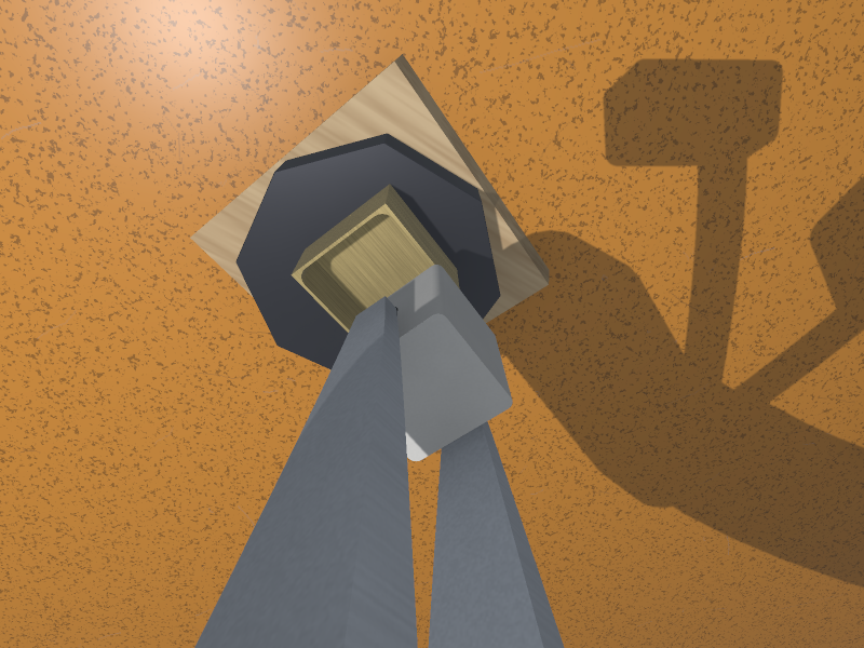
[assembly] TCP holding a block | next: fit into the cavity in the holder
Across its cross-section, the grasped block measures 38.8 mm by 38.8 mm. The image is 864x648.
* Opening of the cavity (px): (377, 285)
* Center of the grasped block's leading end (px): (427, 330)
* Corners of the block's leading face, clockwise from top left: (354, 320), (438, 261), (498, 339), (417, 391)
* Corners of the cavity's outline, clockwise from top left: (295, 275), (385, 208), (456, 296), (370, 351)
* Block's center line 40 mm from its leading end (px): (426, 388)
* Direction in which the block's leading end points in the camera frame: [0.00, -0.43, 0.90]
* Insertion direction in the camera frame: [-0.01, -0.52, 0.86]
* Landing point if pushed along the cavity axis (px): (427, 316)
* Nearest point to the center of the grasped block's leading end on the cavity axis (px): (374, 298)
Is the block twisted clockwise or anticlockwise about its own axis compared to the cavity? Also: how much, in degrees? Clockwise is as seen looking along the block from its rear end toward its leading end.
0 degrees
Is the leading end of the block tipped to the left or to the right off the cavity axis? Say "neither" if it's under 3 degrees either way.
neither
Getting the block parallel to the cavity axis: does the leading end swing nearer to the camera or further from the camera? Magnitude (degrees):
Nearer, 6 degrees
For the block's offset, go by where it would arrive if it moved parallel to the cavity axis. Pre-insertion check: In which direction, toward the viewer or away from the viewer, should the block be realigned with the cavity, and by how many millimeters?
Toward the viewer, 12 mm
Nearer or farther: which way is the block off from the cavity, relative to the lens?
Farther
